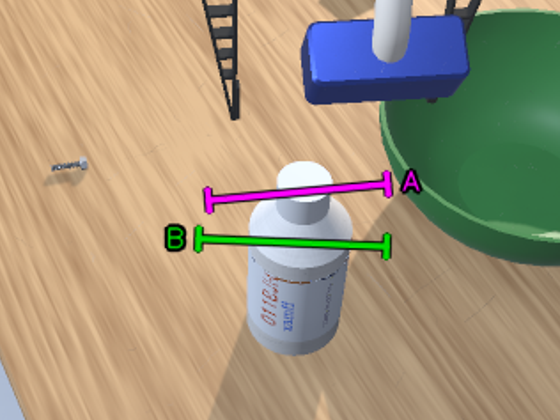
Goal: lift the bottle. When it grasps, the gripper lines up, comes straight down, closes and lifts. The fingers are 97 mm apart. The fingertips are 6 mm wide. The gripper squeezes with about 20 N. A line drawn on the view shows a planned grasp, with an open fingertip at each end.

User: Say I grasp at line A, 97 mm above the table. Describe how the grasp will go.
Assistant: It slips out of the fingers as they lift.
